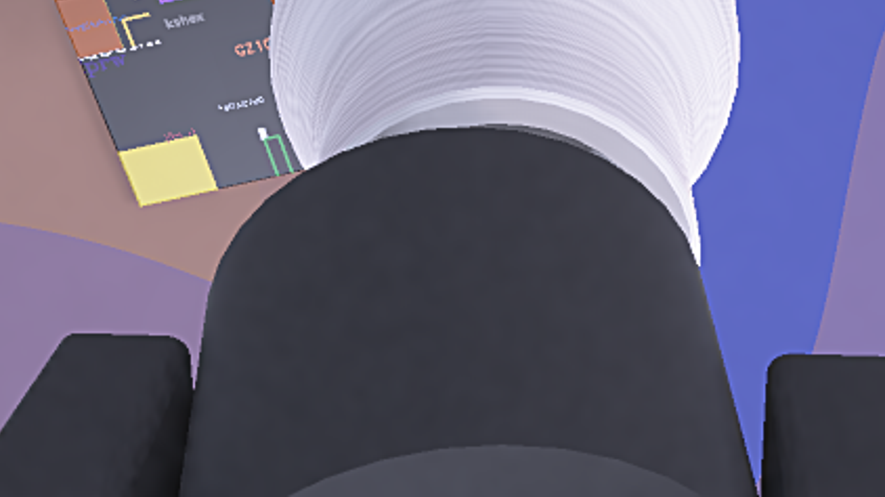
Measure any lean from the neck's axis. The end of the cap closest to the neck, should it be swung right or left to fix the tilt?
It should be swung right.

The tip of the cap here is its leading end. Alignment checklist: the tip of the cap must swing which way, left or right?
right

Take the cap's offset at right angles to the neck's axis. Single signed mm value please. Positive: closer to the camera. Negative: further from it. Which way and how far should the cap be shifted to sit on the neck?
-2

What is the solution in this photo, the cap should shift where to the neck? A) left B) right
B

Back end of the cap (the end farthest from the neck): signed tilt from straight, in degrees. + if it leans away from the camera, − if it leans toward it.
5°
